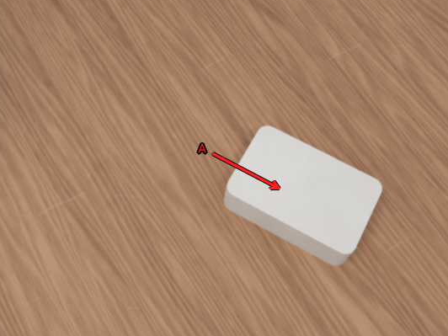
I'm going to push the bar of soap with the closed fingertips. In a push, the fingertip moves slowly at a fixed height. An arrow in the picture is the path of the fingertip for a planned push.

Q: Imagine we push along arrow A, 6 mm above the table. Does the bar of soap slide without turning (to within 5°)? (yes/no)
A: yes
